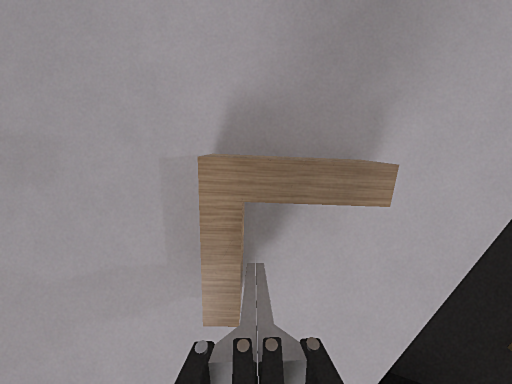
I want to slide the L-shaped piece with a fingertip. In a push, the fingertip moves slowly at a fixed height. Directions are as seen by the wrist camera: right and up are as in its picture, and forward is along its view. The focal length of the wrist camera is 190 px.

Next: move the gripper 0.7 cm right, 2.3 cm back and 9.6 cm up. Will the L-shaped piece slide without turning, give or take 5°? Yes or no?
Yes

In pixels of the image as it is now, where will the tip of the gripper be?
[270, 110]

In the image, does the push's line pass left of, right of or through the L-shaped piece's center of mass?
Through it

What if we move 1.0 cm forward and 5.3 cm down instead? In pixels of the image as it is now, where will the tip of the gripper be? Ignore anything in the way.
[255, 345]

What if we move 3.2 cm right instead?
[305, 275]

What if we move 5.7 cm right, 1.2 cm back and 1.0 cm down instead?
[354, 301]
